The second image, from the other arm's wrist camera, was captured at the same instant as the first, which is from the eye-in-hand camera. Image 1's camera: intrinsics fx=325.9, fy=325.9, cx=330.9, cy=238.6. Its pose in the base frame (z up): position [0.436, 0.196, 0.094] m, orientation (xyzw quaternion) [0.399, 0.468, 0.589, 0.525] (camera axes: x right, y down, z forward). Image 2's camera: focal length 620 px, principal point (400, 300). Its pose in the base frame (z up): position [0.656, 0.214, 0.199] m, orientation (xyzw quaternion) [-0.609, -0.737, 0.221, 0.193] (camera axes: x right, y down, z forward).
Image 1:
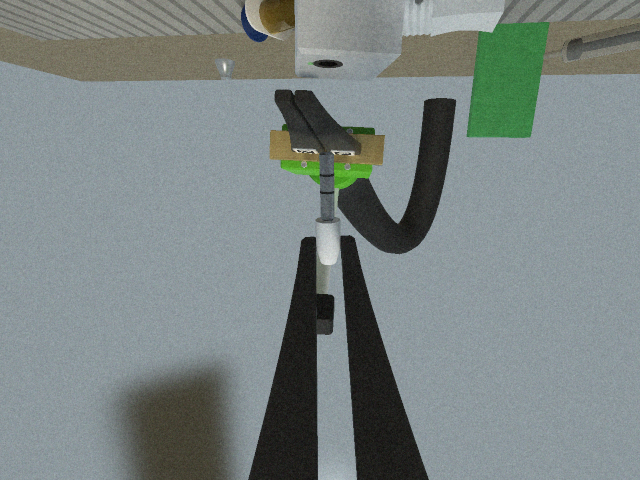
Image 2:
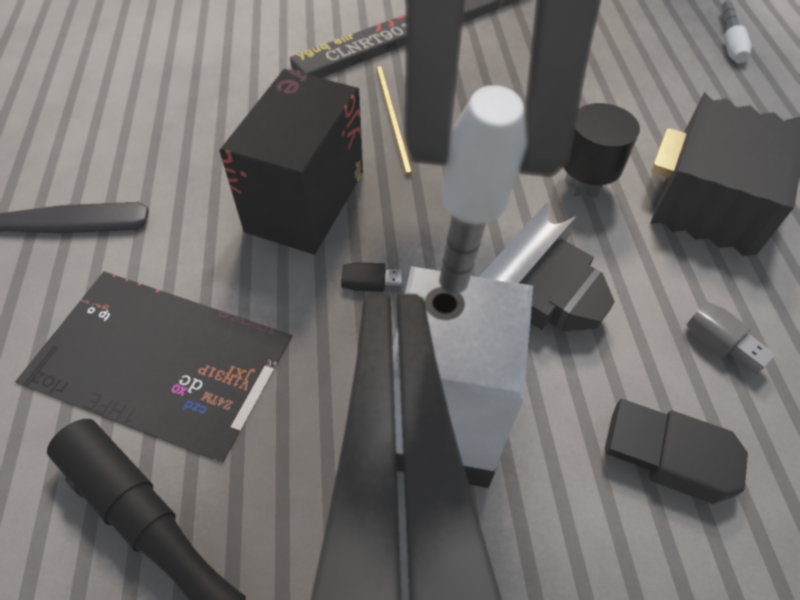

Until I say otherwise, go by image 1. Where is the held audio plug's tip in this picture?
(326, 151)

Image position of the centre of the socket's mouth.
(327, 64)

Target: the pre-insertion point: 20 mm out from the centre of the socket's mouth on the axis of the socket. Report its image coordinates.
(326, 123)

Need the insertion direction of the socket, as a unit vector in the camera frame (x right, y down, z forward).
[0.02, -0.97, -0.24]

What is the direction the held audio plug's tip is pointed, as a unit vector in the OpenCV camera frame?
[-0.01, -0.94, -0.35]

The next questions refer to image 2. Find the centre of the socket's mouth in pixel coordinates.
(444, 303)

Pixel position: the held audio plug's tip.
(453, 282)

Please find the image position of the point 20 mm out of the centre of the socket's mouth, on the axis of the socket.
(450, 256)

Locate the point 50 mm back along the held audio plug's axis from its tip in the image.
(495, 109)

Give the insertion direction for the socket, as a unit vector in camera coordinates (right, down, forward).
[-0.01, 0.56, 0.83]

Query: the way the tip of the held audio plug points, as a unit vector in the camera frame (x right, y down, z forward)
[-0.04, 0.47, 0.88]

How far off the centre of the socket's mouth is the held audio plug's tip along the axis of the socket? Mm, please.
30 mm

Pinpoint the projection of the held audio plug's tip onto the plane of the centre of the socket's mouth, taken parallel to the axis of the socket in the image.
(443, 352)

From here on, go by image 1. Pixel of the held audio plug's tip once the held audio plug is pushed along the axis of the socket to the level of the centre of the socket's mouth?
(327, 74)

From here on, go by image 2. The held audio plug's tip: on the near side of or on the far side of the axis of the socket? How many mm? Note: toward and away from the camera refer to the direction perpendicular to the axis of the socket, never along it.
near side, 15 mm

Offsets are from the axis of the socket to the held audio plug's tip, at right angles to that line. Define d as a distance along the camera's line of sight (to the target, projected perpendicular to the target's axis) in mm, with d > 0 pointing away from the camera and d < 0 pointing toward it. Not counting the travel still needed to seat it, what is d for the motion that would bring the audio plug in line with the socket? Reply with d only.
15

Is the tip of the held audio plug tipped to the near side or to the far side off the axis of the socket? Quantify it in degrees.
far side, 5.9°

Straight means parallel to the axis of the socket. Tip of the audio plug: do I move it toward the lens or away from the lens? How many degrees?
Toward the lens, 5.9°

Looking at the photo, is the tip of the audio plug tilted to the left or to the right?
To the left.
